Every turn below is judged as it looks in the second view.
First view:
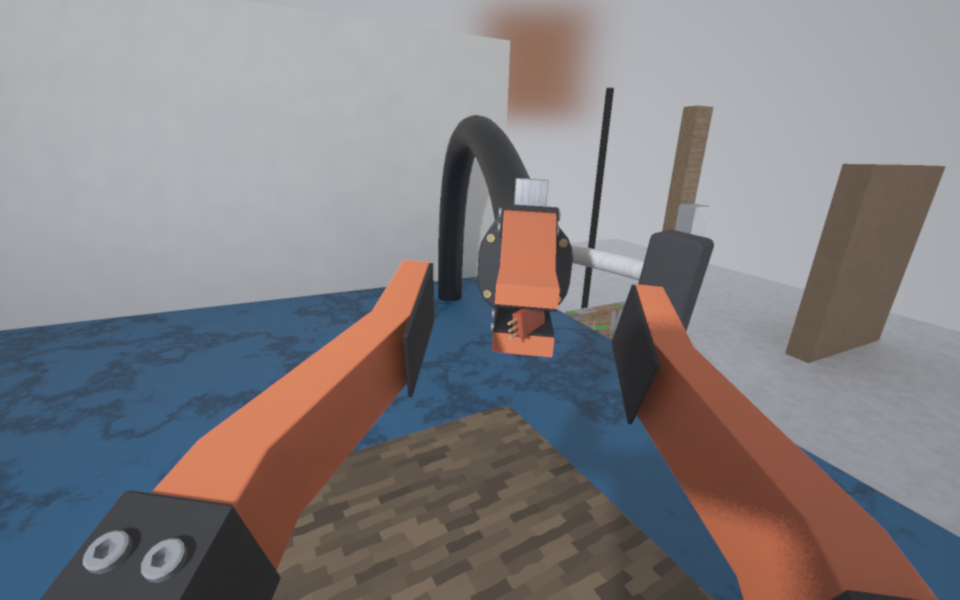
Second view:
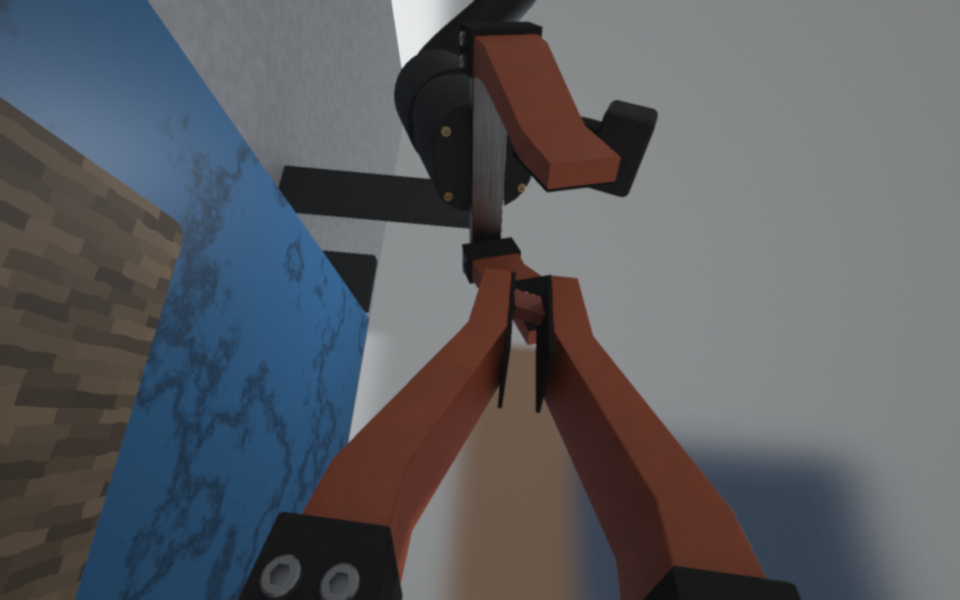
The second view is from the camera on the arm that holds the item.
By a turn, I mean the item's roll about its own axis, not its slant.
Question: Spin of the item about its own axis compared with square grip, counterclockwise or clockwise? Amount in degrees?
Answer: 10 degrees clockwise
